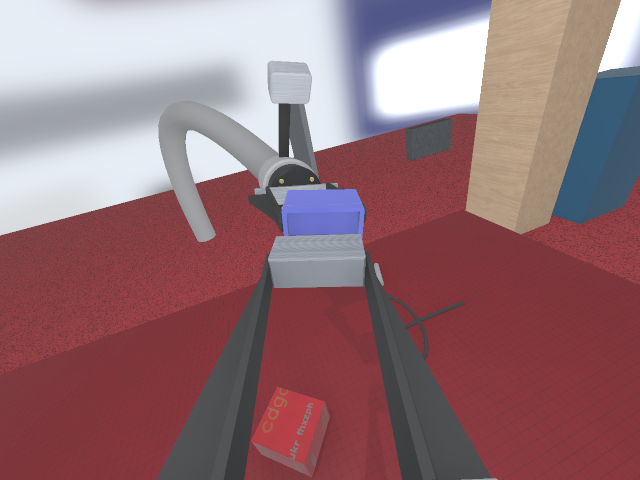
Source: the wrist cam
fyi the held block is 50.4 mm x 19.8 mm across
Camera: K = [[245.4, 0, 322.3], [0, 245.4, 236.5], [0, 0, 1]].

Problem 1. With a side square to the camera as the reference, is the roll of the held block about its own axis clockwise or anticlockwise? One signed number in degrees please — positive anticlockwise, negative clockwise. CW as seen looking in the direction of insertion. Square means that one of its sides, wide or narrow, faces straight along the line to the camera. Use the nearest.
+6

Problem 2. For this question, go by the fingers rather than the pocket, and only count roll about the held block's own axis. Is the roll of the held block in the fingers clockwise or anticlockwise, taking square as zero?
Anticlockwise

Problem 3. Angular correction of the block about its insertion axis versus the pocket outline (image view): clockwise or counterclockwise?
clockwise

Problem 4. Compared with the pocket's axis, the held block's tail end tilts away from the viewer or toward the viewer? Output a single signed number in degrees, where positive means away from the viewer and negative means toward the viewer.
+1

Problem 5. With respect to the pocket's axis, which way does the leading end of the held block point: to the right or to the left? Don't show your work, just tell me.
Right

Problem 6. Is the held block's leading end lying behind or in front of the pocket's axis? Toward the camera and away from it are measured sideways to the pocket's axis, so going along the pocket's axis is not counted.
Behind

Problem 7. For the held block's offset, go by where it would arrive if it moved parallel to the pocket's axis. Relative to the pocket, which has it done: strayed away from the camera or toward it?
away

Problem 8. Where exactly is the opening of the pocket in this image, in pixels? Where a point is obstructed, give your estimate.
[323, 225]

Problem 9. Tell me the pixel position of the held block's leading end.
[319, 248]

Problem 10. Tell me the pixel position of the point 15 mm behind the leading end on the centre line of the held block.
[318, 262]

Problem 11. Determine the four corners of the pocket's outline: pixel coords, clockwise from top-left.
[286, 213], [359, 211], [358, 237], [288, 238]

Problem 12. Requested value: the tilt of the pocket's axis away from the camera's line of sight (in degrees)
27

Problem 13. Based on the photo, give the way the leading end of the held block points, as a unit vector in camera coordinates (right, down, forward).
[0.02, -0.51, 0.86]

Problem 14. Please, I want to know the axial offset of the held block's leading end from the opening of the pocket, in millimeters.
27.8

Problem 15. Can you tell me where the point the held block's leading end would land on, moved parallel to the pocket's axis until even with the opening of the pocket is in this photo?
[318, 227]

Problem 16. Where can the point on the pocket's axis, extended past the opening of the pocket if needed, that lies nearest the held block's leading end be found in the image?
[324, 246]
